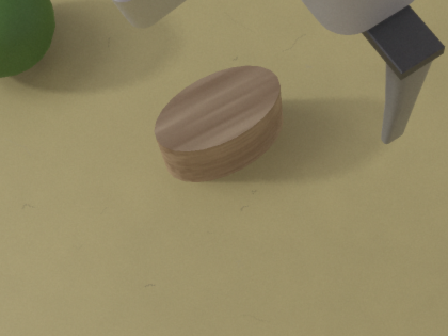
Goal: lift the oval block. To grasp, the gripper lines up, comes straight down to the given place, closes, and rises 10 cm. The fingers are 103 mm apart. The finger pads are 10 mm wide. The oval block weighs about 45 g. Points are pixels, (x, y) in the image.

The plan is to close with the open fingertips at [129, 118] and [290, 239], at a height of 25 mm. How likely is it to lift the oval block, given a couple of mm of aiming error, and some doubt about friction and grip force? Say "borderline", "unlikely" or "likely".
borderline
